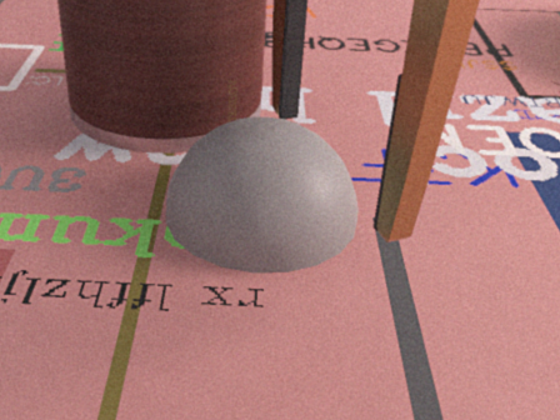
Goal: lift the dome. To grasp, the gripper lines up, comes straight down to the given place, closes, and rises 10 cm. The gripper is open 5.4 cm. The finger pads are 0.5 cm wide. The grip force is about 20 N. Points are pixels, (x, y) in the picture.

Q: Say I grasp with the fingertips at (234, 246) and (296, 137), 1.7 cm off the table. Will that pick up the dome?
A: No
